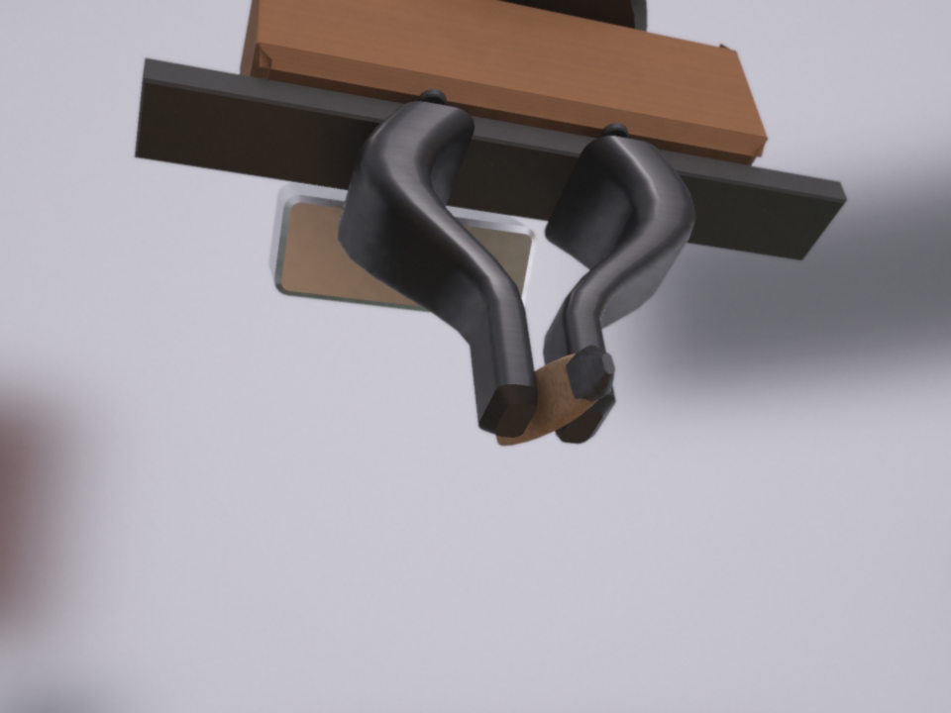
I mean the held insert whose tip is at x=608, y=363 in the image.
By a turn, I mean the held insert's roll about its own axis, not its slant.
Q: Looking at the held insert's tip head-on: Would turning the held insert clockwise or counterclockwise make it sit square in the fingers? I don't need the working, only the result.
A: clockwise
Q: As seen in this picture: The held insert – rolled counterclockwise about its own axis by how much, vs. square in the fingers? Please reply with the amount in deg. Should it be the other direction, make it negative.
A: 18.1
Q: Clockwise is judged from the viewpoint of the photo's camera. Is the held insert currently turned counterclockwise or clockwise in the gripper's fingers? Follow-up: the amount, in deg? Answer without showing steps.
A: 18.1 deg counterclockwise
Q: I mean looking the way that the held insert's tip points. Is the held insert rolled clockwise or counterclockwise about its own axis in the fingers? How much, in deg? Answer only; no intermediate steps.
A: 18.1 deg clockwise
